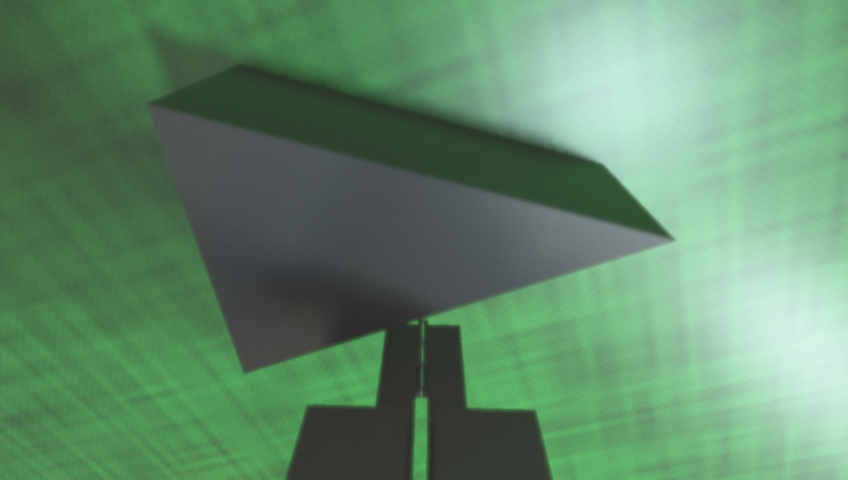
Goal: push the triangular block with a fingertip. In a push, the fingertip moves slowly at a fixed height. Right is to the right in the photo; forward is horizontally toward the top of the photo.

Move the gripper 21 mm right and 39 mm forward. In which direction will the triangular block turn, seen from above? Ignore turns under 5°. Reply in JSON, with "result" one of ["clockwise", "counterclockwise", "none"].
{"result": "counterclockwise"}

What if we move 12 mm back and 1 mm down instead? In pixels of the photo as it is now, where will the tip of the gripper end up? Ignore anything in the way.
(423, 368)

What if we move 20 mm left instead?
(339, 334)

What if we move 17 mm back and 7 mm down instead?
(423, 365)

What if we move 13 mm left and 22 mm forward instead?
(361, 257)

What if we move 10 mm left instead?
(379, 334)
